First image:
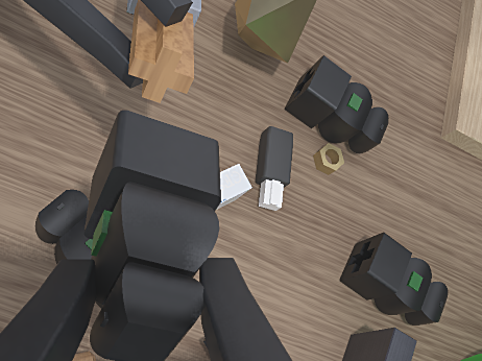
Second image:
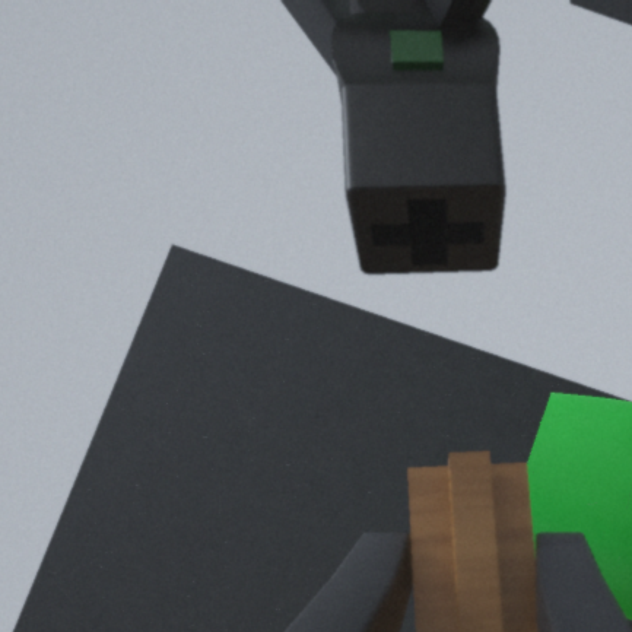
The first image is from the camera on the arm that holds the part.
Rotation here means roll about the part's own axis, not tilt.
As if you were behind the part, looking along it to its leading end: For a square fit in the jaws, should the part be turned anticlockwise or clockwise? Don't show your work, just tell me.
anticlockwise

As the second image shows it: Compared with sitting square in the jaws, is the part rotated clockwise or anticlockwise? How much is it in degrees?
anticlockwise, 23°

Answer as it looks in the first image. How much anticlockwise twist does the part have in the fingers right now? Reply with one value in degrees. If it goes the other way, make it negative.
-23

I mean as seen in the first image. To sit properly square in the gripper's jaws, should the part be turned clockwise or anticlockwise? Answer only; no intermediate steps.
anticlockwise
